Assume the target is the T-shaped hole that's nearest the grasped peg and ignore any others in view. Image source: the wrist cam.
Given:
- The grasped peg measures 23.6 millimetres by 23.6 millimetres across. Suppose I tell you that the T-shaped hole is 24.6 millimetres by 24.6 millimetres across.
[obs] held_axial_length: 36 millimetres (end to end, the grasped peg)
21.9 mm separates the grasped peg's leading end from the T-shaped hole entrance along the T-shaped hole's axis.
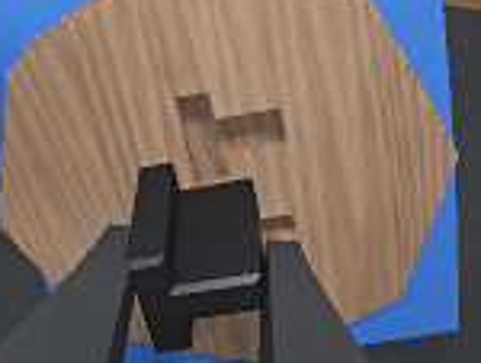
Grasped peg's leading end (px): x=204, y=200
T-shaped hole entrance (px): x=235, y=133
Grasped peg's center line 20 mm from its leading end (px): x=203, y=254
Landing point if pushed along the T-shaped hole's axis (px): x=208, y=152
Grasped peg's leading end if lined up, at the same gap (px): x=233, y=181
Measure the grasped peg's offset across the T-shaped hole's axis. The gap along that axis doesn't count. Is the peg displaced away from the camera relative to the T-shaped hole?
Yes
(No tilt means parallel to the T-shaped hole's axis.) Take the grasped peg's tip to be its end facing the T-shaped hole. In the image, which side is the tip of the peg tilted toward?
Left
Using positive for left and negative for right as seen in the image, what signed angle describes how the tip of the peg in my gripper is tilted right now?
2°
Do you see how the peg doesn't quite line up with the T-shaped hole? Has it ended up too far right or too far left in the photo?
It's ended up too far left.
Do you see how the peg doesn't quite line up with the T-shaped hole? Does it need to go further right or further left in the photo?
It needs to go further right.
